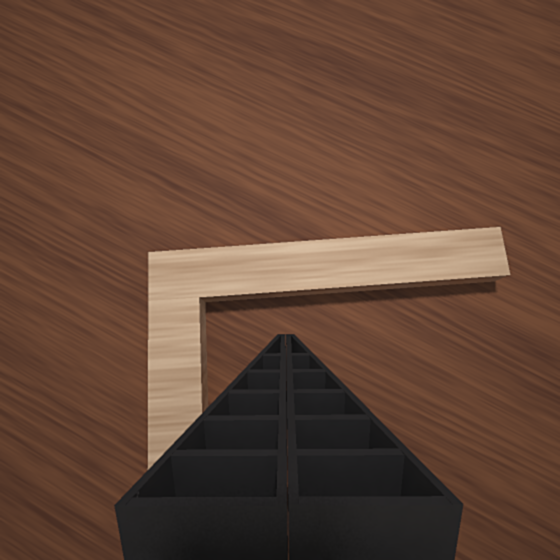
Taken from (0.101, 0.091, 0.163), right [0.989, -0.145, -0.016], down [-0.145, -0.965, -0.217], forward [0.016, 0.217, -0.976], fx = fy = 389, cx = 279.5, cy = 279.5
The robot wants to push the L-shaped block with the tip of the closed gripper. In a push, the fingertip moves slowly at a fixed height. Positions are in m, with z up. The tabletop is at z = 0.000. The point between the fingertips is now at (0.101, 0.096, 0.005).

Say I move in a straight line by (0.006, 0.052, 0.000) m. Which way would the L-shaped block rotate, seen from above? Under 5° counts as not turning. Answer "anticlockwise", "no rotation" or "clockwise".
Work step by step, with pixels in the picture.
The push goes from (286, 354) to (282, 230).
In the picture, it goes mostly up.
The center of mass is at (282, 300).
The push's line passes through the center of mass.
Pushing up, through the center of mass, slides it with almost no turn.
Answer: no rotation
